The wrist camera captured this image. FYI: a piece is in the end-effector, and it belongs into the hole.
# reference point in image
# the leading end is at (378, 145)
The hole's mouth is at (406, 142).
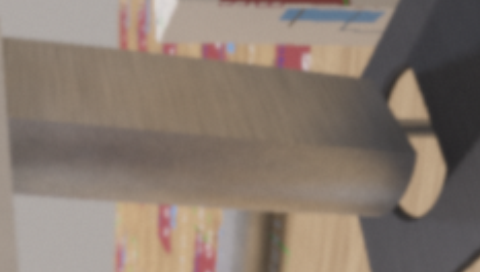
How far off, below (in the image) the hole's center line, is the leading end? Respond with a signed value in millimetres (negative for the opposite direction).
0.6
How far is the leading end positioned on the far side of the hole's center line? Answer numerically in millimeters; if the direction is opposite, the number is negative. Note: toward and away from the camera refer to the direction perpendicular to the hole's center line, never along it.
-0.3
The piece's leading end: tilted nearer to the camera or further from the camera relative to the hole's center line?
further
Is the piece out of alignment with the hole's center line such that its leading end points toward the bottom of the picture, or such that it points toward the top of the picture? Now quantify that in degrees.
down, 5 deg
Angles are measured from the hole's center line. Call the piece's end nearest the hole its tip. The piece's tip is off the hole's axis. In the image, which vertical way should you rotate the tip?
Up
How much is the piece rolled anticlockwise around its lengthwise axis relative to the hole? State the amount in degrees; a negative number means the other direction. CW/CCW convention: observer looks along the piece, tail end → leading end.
16
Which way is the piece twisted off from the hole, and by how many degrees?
Counterclockwise, 16°
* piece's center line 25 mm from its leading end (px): (269, 135)
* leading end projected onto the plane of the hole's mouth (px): (407, 145)
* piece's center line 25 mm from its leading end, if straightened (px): (264, 147)
